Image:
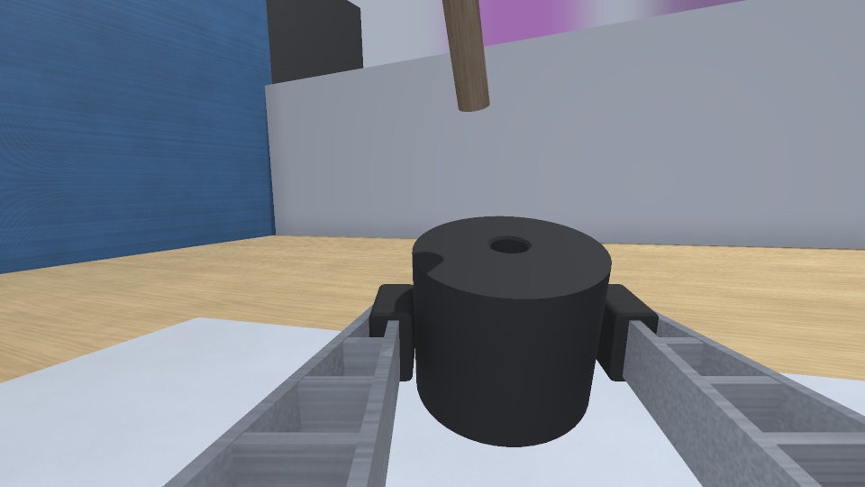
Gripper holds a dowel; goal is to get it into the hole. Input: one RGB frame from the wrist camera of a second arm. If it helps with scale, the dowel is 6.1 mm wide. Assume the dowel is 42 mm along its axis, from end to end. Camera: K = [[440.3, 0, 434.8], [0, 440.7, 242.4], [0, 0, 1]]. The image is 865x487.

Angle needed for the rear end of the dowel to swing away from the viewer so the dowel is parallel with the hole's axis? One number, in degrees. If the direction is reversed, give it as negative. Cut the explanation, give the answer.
12
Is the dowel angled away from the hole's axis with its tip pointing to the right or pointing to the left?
Right
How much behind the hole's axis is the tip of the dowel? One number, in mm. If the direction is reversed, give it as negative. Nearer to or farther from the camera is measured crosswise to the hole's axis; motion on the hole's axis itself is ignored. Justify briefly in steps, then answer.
Tip at (474, 106), hole at (509, 244)
Gap along the axis ≈ 23.9 mm
Pushed straight in, it lands at (471, 223)
Its miss has a component of 19.5 px away from the viewer
Scale that way ≈ 1.88 px/mm
Offset = 19.5 / 1.88 = 10.4 mm
Answer: 10.4
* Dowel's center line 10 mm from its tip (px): (466, 50)
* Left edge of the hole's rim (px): (490, 243)
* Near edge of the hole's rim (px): (509, 252)
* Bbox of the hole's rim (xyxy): [490, 237, 528, 252]
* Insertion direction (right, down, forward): [0.01, 0.92, 0.40]
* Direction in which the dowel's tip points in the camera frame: [0.18, 0.82, 0.55]
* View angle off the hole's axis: 67 deg
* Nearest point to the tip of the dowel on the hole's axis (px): (517, 113)
